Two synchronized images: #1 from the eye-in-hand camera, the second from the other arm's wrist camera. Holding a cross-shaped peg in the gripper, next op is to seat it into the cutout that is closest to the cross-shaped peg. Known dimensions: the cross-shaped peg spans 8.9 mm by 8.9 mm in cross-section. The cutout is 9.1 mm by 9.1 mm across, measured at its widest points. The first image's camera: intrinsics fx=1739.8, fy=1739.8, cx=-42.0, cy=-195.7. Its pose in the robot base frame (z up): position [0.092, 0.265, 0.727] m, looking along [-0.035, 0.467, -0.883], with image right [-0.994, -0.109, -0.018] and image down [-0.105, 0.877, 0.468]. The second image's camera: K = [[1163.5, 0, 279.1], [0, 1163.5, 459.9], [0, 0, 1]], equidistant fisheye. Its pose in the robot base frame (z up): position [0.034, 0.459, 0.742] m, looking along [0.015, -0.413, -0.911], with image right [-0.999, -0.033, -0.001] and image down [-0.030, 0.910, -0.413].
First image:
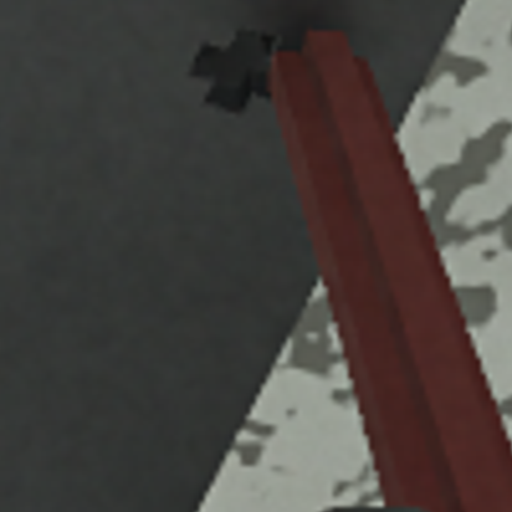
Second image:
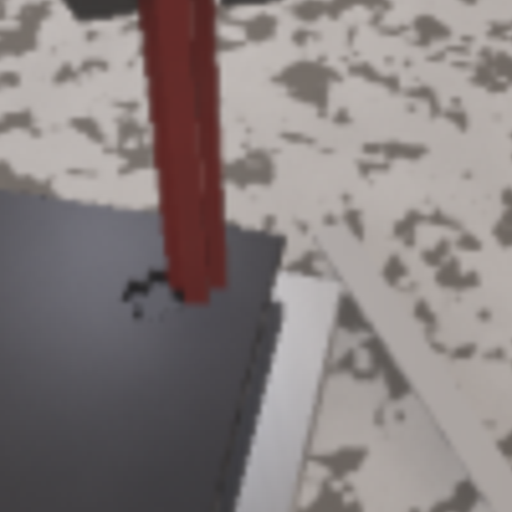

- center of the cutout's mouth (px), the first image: [241, 72]
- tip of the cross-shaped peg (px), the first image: [316, 68]
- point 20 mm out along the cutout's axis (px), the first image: [270, 212]
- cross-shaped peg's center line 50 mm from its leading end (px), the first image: [448, 473]
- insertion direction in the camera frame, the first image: [0.02, -0.47, 0.88]
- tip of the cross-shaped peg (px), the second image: [198, 281]
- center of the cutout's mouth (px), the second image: [154, 294]
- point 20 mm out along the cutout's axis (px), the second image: [141, 218]
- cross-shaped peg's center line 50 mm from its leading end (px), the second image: [179, 40]
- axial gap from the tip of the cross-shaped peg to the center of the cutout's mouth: 1 mm
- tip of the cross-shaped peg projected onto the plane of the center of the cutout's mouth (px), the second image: [198, 284]
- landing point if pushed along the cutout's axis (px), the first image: [314, 62]
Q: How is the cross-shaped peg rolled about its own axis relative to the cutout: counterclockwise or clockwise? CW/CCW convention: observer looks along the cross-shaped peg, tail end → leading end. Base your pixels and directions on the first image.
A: counterclockwise
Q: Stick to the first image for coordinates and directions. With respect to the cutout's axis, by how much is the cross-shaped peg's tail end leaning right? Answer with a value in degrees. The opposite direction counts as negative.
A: 2
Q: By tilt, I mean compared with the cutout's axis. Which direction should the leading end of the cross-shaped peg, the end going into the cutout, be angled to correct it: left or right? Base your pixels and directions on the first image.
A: right
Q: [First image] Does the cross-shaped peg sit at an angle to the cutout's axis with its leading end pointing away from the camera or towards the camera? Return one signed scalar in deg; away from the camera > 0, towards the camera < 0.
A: 2
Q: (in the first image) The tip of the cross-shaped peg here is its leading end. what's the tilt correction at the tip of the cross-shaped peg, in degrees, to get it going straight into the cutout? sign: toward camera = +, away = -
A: +2°
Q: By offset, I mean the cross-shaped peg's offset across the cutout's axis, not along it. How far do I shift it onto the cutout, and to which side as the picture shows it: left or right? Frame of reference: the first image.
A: 7 mm to the left
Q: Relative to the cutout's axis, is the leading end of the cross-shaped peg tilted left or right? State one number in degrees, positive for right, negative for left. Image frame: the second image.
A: -1
